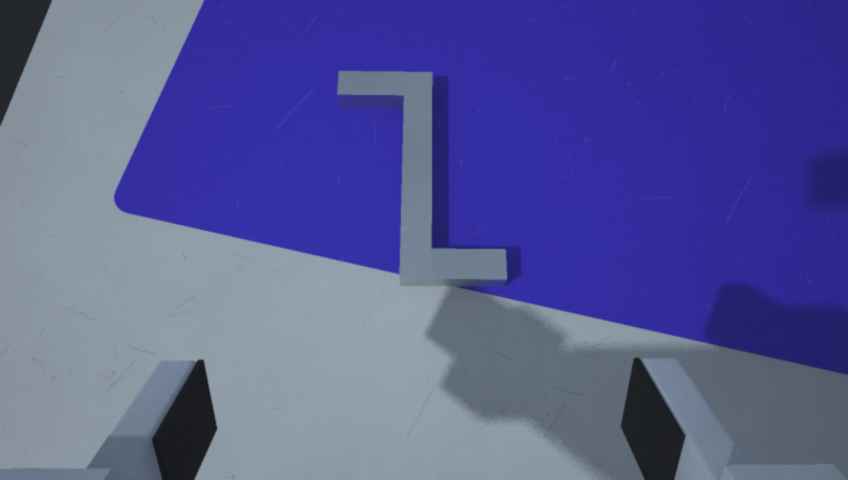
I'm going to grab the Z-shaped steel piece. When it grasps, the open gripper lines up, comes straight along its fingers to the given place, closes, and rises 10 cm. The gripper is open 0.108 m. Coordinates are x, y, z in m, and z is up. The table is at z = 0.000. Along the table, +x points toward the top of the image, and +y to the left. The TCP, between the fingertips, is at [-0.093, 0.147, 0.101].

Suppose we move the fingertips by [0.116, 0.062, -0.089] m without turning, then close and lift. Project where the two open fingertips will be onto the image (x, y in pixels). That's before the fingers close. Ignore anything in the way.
[177, 160] and [402, 160]

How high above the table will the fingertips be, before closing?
0.012 m

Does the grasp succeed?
No.
